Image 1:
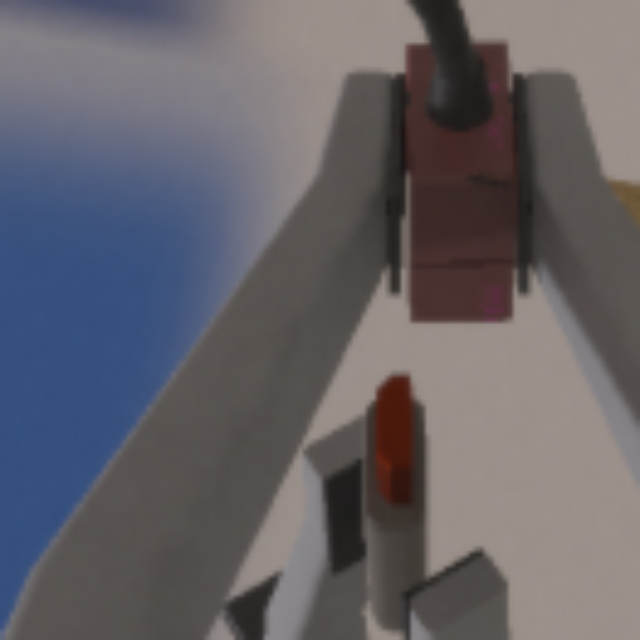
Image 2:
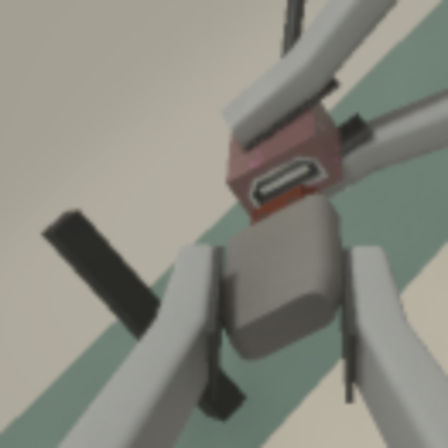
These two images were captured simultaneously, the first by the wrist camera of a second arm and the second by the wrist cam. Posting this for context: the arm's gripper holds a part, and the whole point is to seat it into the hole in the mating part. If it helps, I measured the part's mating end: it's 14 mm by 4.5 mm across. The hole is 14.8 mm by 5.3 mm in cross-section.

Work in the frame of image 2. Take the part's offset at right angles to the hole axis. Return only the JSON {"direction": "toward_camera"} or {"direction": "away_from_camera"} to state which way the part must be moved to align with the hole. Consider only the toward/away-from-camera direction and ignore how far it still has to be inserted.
{"direction": "away_from_camera"}

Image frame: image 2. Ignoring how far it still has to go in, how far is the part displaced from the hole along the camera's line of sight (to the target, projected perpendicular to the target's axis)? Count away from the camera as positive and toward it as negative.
-9.3 mm

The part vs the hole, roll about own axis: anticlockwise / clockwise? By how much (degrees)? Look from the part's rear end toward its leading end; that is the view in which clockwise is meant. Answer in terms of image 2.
0 degrees
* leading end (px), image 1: [394, 419]
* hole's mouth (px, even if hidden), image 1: [457, 249]
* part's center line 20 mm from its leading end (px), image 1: [396, 505]
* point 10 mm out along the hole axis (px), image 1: [457, 302]
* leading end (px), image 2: [283, 205]
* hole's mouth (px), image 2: [284, 181]
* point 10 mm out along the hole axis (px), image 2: [284, 205]
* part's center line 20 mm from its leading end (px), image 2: [282, 264]
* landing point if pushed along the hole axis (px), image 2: [284, 140]
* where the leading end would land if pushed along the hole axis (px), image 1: [390, 283]

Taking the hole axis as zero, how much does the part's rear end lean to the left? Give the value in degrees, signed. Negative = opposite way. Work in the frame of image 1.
0
